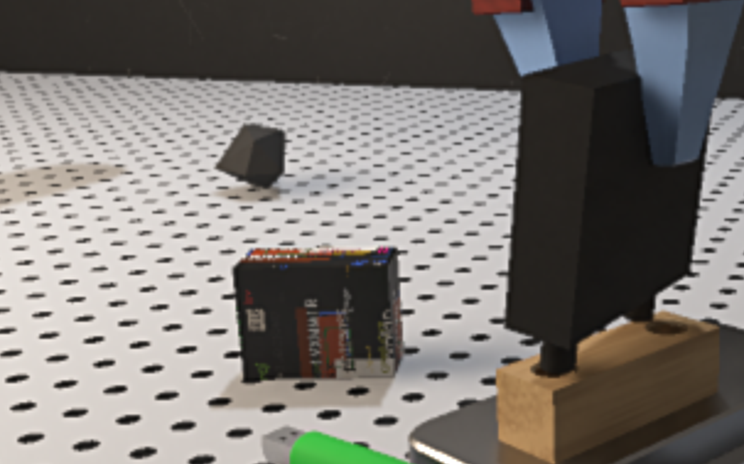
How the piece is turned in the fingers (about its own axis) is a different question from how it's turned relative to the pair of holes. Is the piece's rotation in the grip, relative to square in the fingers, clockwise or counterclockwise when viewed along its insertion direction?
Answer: Counterclockwise

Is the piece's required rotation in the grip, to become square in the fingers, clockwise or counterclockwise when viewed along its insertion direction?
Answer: Clockwise

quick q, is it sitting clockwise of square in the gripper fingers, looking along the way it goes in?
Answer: no

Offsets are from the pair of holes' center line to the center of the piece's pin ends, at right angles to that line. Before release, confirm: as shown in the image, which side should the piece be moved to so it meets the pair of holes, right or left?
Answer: Right

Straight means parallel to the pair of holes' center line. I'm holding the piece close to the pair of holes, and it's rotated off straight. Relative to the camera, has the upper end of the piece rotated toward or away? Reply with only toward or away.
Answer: toward

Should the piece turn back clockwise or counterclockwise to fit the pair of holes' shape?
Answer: clockwise

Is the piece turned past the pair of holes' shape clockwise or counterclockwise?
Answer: counterclockwise

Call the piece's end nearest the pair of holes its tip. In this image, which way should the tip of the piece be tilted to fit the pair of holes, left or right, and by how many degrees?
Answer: Right, 6 degrees
